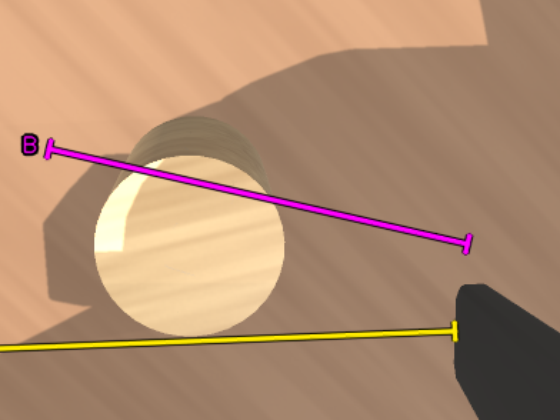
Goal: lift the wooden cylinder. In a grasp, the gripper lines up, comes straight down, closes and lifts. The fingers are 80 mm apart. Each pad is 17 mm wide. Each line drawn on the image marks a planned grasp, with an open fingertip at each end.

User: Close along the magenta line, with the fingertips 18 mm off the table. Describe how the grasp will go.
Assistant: It's held firmly, and lifts cleanly.
